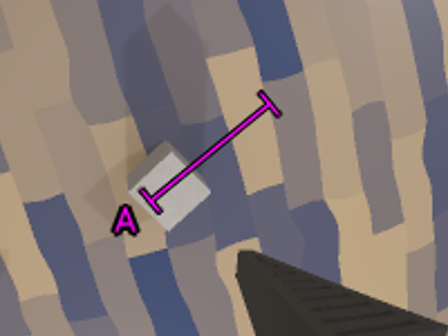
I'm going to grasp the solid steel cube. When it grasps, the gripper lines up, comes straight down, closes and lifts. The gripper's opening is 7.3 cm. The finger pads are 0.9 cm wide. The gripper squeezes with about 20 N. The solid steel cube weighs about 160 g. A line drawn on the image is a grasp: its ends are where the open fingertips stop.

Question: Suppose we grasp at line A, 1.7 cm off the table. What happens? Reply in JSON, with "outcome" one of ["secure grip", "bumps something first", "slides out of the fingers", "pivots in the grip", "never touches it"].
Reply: {"outcome": "bumps something first"}
